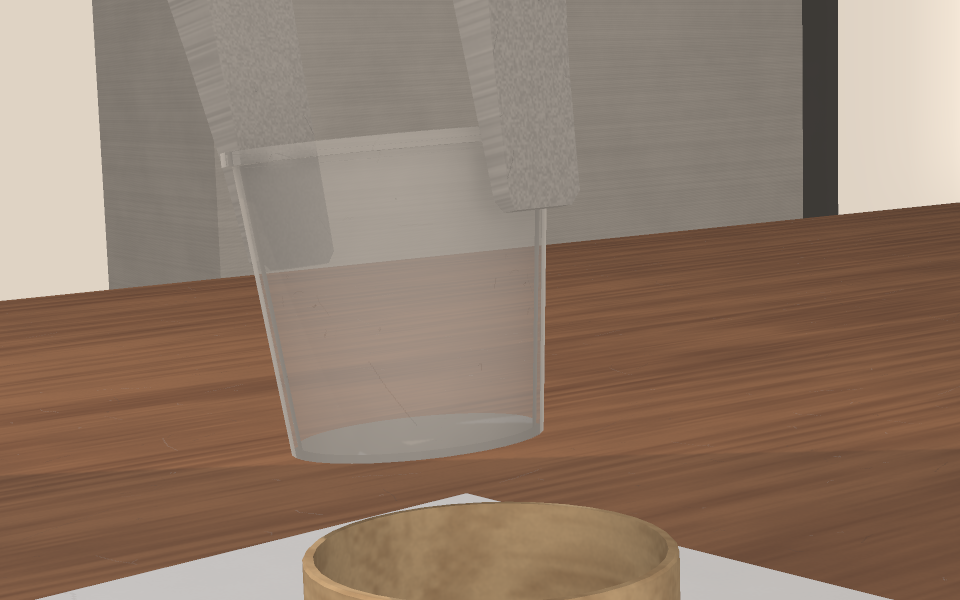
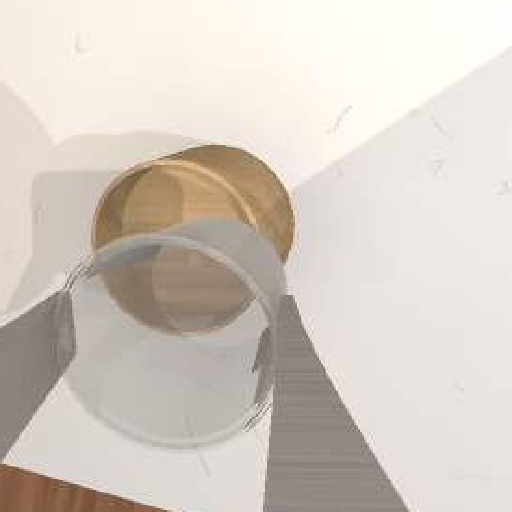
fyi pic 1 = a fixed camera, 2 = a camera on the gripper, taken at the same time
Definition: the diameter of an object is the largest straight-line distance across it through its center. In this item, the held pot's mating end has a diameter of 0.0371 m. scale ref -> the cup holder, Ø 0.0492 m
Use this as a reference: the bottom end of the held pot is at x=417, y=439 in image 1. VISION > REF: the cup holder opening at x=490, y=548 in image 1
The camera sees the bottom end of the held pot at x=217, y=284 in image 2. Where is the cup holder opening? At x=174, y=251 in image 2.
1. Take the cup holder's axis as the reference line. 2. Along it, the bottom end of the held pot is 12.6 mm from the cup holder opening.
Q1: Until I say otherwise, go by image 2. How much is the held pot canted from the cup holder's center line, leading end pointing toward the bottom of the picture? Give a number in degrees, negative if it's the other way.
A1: -1
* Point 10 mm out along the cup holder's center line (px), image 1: x=488, y=478
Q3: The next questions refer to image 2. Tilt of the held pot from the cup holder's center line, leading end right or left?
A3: Left
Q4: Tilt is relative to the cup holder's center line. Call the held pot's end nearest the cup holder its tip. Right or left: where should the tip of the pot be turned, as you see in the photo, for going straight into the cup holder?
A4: right
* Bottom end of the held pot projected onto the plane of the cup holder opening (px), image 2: x=232, y=271
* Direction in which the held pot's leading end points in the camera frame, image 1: [0.09, 0.99, 0.07]
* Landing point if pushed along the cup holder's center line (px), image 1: x=420, y=523
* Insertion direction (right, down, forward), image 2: [0.21, -0.31, 0.93]
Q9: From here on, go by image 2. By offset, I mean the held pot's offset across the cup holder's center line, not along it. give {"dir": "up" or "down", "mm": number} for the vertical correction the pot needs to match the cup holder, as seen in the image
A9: {"dir": "up", "mm": 4.9}
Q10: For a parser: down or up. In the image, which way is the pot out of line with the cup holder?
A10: down
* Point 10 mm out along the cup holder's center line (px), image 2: x=160, y=260
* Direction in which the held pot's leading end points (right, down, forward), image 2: [0.12, -0.33, 0.94]
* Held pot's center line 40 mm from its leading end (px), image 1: x=391, y=166
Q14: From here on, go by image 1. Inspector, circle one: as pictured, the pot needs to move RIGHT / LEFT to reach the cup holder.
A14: Right
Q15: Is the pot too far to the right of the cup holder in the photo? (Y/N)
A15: N
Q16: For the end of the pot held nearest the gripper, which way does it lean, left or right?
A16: left
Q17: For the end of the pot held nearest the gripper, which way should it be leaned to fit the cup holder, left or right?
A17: right
